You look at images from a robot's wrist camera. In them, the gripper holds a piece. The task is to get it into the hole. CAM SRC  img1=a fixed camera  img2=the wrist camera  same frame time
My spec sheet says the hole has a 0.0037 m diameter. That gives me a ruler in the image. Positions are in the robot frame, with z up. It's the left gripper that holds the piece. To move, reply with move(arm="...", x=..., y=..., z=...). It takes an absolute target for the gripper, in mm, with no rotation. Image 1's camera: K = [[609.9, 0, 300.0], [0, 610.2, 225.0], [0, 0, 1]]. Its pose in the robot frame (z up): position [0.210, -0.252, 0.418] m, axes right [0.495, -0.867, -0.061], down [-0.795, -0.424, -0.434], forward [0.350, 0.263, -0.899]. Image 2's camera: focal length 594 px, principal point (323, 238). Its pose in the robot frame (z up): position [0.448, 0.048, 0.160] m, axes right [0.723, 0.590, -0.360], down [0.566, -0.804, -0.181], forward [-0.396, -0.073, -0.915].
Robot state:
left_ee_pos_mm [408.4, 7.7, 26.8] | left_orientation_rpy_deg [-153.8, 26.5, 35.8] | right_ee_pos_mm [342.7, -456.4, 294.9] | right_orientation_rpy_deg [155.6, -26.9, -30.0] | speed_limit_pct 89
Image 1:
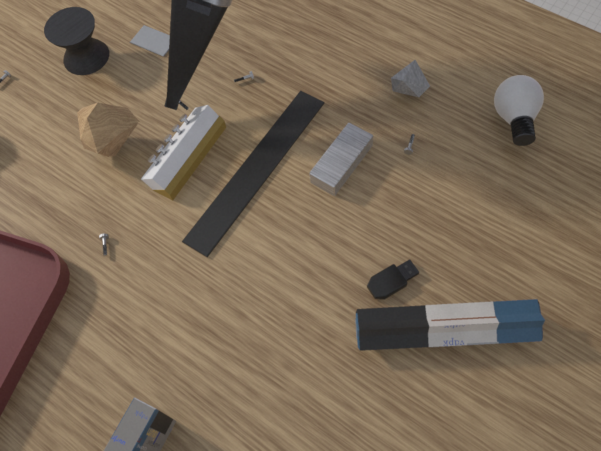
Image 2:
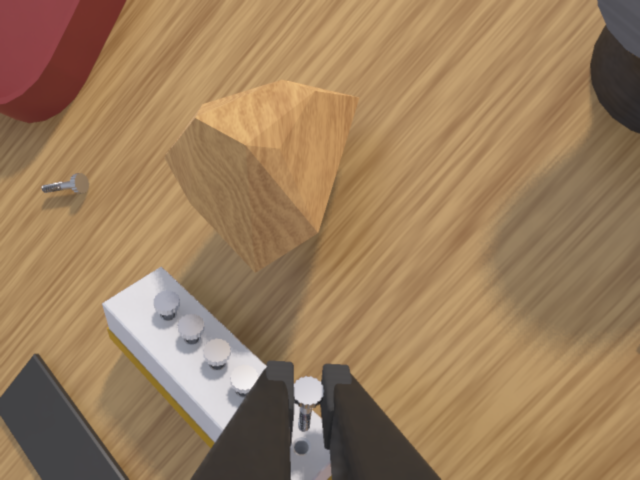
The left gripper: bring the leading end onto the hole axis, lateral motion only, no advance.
move(arm="left", x=410.0, y=6.5, z=27.8)
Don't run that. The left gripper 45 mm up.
move(arm="left", x=408.4, y=7.7, z=71.8)
